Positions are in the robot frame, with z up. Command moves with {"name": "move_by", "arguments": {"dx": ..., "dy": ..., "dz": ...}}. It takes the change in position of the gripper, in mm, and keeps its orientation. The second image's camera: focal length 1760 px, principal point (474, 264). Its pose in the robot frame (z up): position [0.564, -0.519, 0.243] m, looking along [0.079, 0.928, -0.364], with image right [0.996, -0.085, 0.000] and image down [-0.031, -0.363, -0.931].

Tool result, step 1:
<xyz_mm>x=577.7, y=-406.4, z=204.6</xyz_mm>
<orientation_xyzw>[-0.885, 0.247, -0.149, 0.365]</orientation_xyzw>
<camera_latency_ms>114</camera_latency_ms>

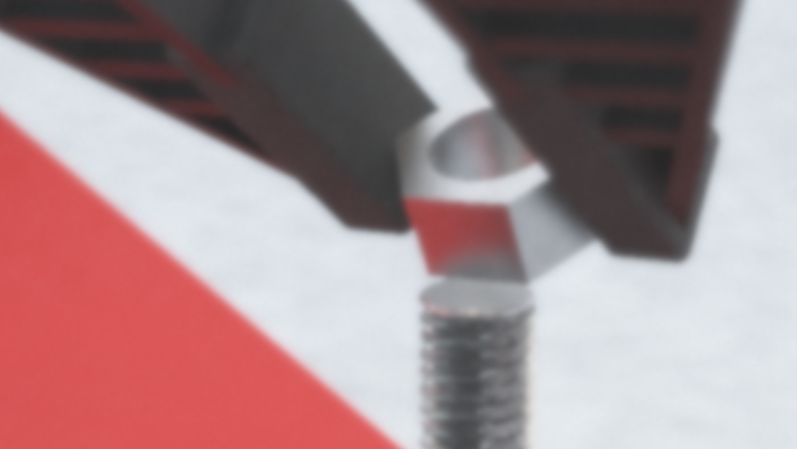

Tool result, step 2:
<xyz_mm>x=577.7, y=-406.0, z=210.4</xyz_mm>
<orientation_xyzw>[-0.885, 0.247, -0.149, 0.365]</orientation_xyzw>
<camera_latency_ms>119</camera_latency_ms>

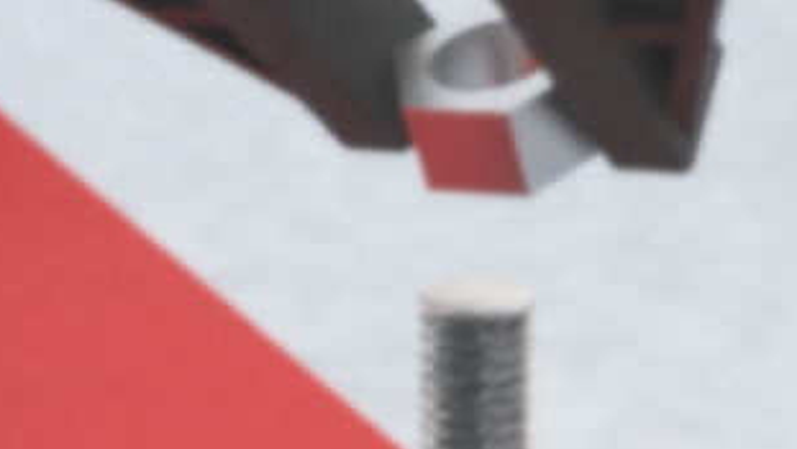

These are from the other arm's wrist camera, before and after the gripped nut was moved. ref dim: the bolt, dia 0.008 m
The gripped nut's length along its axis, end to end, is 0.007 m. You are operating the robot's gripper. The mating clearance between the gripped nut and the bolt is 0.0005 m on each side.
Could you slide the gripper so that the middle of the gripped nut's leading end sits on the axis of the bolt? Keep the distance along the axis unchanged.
{"name": "move_by", "arguments": {"dx": -2.9, "dy": -4.0, "dz": 0.3}}
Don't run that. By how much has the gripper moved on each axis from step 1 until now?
x=0.0, y=0.4, z=5.8
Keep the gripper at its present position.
{"name": "move_by", "arguments": {"dx": 0.0, "dy": 0.0, "dz": 0.0}}
